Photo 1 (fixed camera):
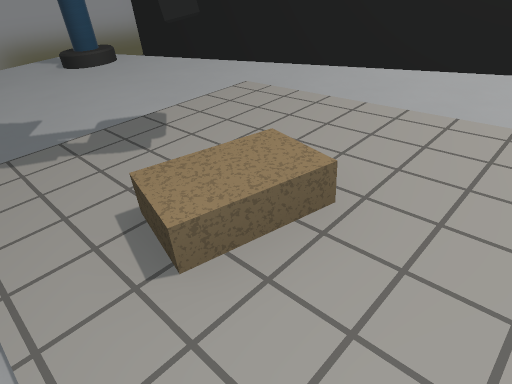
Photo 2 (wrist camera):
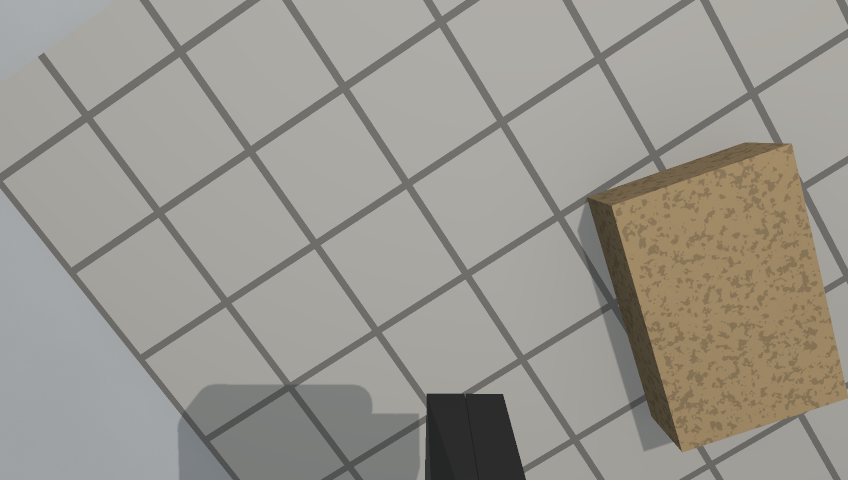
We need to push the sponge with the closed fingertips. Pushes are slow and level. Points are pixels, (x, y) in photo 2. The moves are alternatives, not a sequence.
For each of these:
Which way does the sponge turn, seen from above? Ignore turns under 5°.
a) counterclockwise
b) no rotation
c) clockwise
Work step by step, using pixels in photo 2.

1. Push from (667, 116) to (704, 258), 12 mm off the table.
Center of mass: (714, 294)
The line of the push goes through the center of mass.
That leaves almost no lever to turn it.
Answer: b

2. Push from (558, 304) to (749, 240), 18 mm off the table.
Center of mass: (714, 294)
Looking along the push, its line passes 17 mm left of the center of mass.
Pushing on the left turns it clockwise.
Answer: c

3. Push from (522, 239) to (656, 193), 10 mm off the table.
Center of mass: (714, 294)
Looking along the push, its line passes 40 mm left of the center of mass.
Pushing on the left turns it clockwise.
Answer: c
